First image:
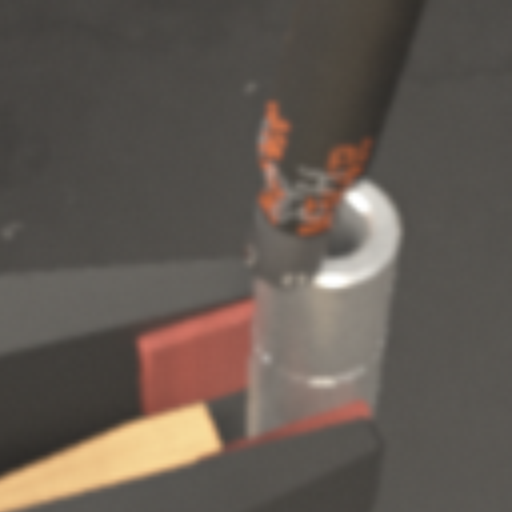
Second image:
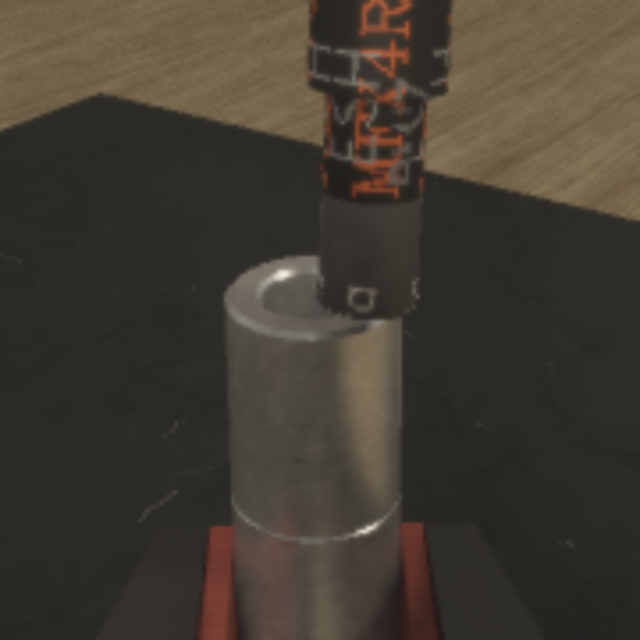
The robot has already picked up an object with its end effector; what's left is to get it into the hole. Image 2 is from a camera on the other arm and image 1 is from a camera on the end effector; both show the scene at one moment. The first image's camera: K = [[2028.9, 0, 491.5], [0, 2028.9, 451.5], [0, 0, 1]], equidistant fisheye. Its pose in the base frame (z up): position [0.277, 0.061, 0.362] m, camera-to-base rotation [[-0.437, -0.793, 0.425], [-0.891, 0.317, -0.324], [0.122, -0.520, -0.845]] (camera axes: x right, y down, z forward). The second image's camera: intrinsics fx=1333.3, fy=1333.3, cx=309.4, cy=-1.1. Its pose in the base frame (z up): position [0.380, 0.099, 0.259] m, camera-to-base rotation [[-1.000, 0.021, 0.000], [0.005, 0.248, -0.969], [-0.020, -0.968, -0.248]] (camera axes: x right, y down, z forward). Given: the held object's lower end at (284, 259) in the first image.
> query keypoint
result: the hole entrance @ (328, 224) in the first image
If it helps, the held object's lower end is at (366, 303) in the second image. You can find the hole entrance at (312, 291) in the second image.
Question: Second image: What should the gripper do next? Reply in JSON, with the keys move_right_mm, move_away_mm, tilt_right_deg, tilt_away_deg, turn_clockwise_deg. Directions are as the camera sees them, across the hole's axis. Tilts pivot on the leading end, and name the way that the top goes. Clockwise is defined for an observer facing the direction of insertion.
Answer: {"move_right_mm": -3.9, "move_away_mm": 6.1, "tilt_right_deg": -3, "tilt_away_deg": -7, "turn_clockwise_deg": 0}
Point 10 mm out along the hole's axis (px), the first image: (335, 156)
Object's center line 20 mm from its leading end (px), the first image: (325, 119)
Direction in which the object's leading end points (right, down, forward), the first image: [-0.25, 0.50, 0.83]
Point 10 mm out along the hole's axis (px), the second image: (310, 167)
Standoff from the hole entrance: 2.2 mm
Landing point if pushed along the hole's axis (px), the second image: (366, 331)
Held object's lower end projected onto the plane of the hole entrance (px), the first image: (283, 273)
